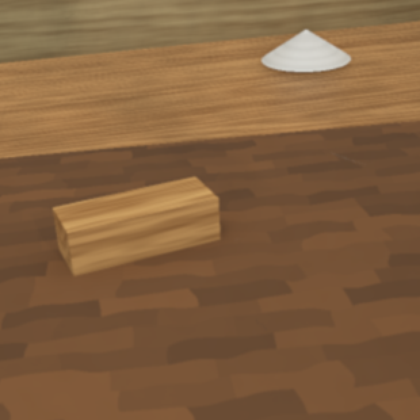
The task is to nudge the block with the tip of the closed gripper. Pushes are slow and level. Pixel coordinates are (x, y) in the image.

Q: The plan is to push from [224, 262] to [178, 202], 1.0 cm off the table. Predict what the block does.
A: It slides, and turns counterclockwise by about 40° (seen from above).
